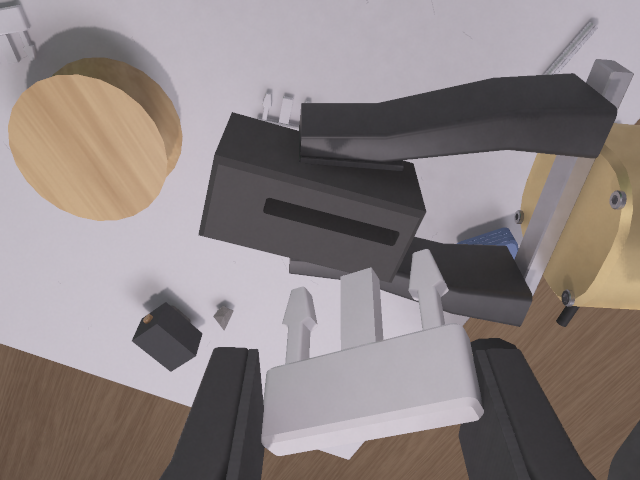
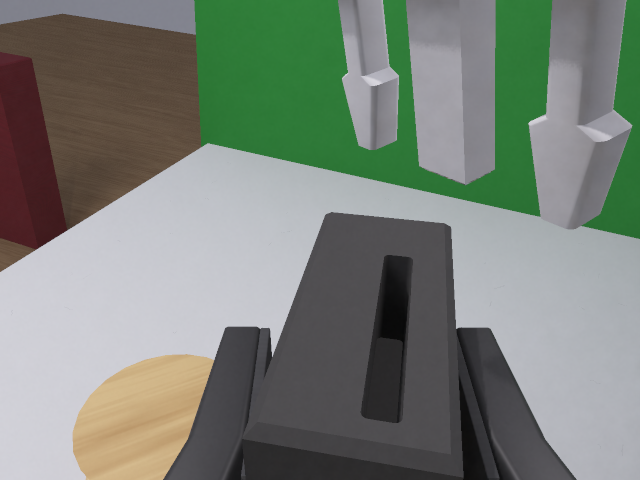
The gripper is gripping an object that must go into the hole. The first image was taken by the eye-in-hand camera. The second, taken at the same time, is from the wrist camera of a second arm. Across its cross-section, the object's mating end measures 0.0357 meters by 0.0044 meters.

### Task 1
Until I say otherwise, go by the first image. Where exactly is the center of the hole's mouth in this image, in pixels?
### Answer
(332, 222)

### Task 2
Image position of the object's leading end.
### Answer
(360, 276)

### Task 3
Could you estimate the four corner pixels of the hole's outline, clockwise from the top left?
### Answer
(266, 196), (400, 232), (393, 246), (262, 212)

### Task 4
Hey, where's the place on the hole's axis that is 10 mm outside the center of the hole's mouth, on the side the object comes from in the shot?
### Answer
(331, 244)

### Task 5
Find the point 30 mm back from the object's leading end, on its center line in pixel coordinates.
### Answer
(364, 406)

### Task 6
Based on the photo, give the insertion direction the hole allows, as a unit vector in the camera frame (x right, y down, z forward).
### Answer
[0.03, -0.57, 0.82]

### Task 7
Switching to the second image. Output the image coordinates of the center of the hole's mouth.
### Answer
(391, 322)

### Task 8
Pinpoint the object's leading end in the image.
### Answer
(455, 171)

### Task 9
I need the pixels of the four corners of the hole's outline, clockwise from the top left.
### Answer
(384, 254), (413, 257), (402, 424), (359, 417)

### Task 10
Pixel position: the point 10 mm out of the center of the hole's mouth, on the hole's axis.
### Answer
(397, 265)

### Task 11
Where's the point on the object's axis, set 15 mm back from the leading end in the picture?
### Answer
(450, 32)

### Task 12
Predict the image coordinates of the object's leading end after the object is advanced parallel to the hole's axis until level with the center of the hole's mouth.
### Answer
(428, 349)

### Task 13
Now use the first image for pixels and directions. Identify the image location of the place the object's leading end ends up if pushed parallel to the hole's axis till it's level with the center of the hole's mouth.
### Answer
(355, 210)

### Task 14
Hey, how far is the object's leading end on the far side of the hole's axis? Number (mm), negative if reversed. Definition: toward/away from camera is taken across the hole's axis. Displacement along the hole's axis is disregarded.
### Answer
-3.4

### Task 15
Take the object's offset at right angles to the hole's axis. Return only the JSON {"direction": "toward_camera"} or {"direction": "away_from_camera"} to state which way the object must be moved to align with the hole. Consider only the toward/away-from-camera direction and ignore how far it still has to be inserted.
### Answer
{"direction": "away_from_camera"}

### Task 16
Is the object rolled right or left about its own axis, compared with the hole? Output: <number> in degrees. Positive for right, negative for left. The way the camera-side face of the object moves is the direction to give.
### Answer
-43

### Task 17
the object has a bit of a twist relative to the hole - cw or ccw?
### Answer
ccw

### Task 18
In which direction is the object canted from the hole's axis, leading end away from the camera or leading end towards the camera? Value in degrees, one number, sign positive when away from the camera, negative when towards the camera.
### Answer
-10

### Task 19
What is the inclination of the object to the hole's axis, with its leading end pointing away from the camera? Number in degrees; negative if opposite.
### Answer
-10

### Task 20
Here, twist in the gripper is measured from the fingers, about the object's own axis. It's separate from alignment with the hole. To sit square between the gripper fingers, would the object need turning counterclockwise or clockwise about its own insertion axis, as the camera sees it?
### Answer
Clockwise

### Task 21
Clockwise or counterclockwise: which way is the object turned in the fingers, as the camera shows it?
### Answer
counterclockwise

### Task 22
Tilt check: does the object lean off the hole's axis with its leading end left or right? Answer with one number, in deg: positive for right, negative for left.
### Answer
1

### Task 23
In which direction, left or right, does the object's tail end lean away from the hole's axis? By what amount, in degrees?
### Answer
left, 1 deg

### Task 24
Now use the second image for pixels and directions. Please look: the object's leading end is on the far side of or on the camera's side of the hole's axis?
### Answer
camera's side

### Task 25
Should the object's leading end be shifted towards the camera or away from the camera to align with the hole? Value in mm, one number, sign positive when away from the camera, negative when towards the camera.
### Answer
4.5
